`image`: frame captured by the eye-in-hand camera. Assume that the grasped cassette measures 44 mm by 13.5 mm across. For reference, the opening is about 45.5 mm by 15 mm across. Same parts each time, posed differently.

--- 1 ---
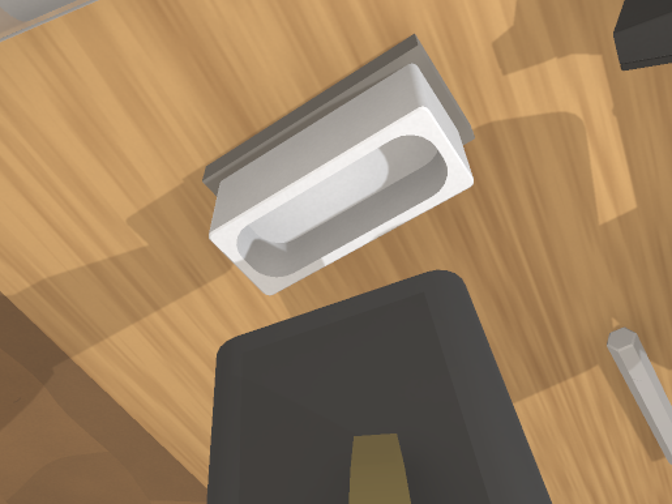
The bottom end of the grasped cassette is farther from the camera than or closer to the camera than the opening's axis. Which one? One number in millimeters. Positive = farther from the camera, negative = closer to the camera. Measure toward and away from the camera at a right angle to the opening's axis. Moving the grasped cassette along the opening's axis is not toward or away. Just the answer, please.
5.5
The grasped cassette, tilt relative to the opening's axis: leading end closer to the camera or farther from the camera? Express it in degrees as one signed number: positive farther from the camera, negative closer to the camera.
2.5
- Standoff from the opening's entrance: 28.1 mm

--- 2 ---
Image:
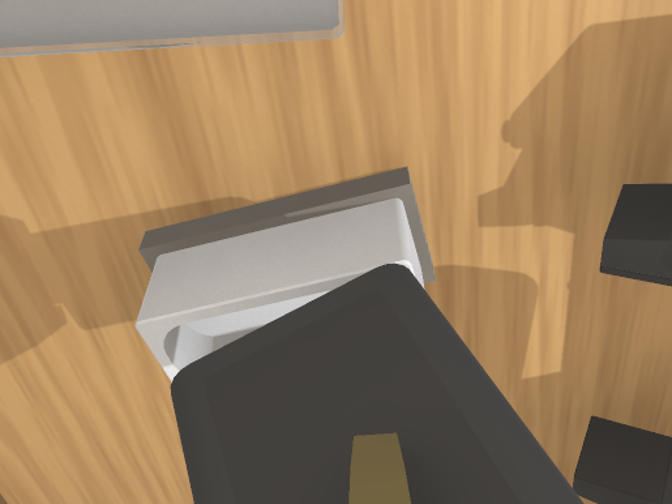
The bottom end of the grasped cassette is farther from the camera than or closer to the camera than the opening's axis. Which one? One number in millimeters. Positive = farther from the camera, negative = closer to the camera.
-6.7
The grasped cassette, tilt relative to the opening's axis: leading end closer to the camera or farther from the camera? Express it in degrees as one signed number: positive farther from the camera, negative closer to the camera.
5.1
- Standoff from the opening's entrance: 8.5 mm

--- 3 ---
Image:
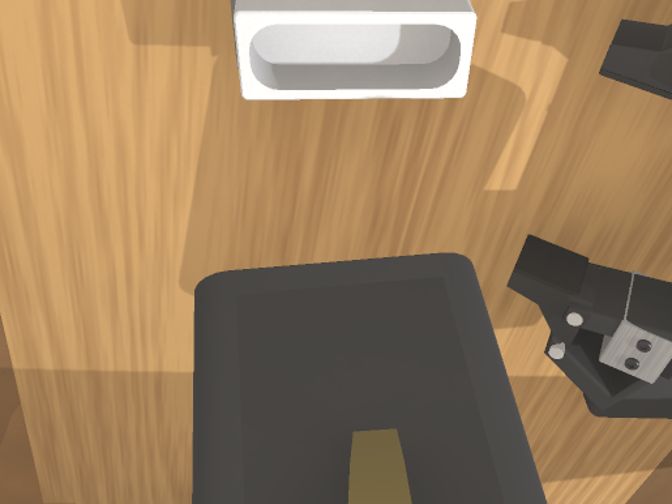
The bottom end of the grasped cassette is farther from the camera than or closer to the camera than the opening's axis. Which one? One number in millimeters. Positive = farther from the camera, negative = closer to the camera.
7.7
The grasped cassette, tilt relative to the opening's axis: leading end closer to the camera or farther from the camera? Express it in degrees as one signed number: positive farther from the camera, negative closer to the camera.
-8.5
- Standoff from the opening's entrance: 61.3 mm

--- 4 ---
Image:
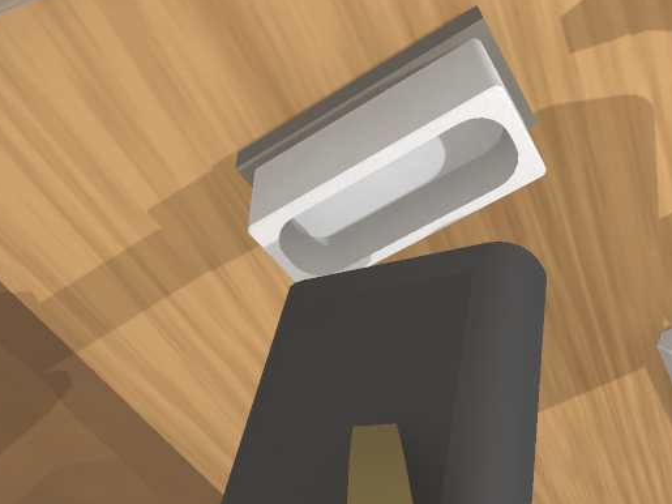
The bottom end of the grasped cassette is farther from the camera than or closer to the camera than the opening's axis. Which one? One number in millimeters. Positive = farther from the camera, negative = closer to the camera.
3.2
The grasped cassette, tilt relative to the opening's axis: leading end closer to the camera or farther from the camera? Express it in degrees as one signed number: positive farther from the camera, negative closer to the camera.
-13.3
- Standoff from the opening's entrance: 18.5 mm
